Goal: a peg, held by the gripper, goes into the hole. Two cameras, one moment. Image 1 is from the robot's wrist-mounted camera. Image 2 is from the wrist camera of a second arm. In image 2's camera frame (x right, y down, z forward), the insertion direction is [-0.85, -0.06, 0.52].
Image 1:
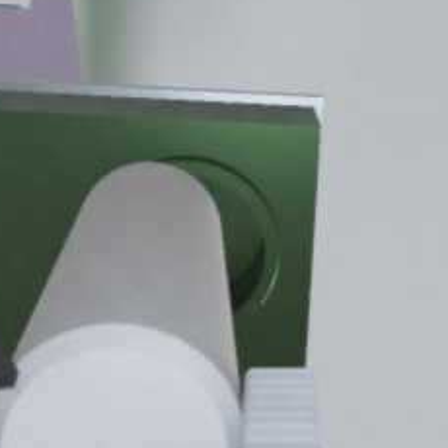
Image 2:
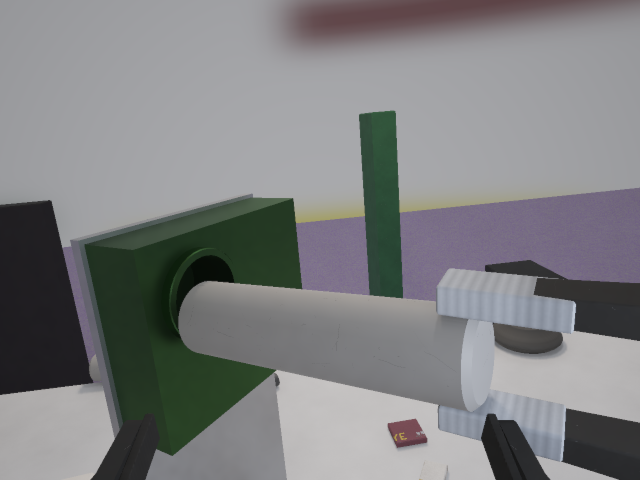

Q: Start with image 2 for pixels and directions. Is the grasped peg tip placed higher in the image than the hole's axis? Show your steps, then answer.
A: Leading end at (203, 316), hole at (207, 295)
Gap along the axis ≈ 0.9 mm
Pushed straight in, it lands at (201, 315)
Its miss has a component of 21.5 px toward the bottom of the picture
Scale that way ≈ 2.63 px/mm
Offset = 21.5 / 2.63 = 8.2 mm
Answer: No

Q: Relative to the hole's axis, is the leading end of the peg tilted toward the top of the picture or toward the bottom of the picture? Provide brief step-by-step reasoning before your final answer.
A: Leading end at (203, 316)
50 mm back along its center line: (310, 332)
If it were straight, that would be at (313, 338)
The difference has a component of 5.4 px toward the top of the picture
At about 3.13 px/mm, that's 5.4 / 3.13 = 1.7 mm
Its tail end leans asin(1.7 / 50) = 2° that way, so its leading end points toward the bottom of the picture
Answer: Down

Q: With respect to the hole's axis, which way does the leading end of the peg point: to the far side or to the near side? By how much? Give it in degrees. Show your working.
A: Leading end at (203, 316)
50 mm back along its center line: (310, 332)
If it were straight, that would be at (313, 338)
The difference has a component of 3.9 px to the near side
At about 1.56 px/mm, that's 3.9 / 1.56 = 2.5 mm
Its tail end leans asin(2.5 / 50) = 3° that way, so its leading end points to the far side
Answer: Far side, 3°
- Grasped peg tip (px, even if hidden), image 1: (150, 229)
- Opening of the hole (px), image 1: (185, 252)
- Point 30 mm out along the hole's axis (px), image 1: (174, 299)
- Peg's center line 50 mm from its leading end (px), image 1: (138, 303)
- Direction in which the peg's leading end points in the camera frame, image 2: [-0.83, -0.01, 0.55]
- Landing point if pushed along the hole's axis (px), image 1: (150, 228)

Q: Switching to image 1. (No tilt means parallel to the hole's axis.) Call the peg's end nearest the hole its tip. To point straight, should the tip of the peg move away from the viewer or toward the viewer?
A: toward

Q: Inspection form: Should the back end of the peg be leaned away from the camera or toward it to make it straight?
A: The back end should be leaned 2° away from the camera.

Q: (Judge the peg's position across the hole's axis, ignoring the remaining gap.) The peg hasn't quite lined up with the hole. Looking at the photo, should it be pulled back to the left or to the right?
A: It should be pulled back to the right.

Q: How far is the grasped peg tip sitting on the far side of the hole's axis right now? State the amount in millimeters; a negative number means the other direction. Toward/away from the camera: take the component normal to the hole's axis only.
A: -2.7
